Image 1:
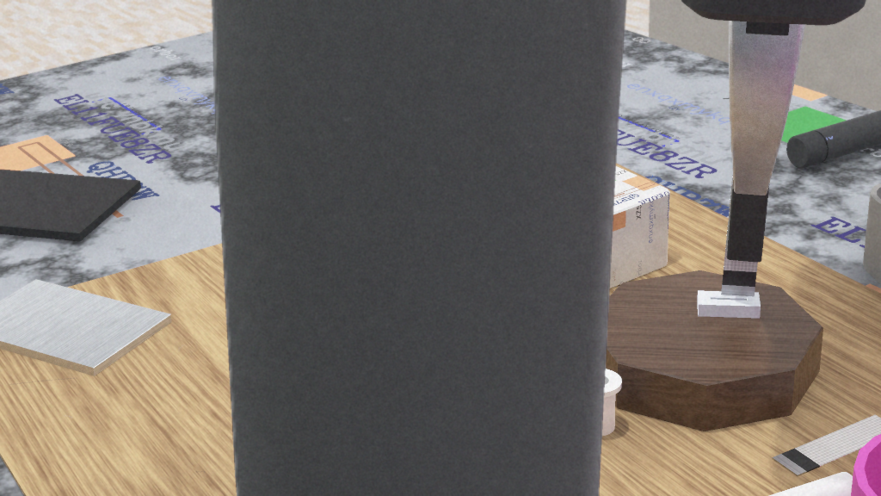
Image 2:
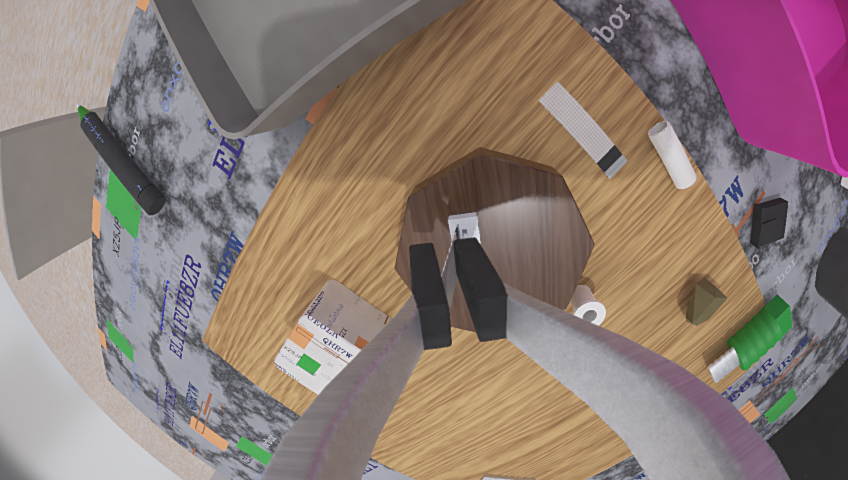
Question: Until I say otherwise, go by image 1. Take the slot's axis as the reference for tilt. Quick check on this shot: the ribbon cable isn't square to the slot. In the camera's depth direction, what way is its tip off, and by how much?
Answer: Toward the camera, 3°

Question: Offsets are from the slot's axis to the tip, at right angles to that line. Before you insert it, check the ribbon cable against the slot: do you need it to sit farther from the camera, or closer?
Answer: Closer

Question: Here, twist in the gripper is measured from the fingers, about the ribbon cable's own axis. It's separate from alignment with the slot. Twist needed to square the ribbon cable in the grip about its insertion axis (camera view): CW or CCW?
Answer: CW

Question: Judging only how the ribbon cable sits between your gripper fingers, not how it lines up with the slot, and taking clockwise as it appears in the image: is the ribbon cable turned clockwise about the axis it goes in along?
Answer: No

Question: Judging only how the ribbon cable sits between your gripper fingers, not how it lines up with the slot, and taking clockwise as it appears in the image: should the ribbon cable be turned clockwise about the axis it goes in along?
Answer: Yes

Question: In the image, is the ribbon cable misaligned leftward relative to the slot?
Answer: No

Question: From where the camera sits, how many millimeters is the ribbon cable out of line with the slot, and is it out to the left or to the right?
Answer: 3.2 mm, to the right

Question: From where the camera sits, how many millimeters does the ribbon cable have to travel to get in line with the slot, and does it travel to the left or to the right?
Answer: 3.2 mm, to the left
